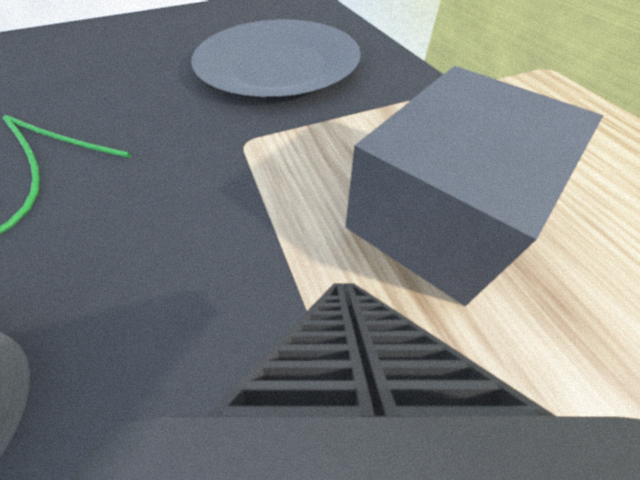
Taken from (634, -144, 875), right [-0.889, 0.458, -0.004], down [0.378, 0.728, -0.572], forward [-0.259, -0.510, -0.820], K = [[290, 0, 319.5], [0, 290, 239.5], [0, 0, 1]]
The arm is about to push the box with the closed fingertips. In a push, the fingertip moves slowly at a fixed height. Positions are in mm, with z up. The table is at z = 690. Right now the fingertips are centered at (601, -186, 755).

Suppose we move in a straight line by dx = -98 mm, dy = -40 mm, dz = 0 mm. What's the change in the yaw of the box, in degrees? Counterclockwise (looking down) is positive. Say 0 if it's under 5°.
0
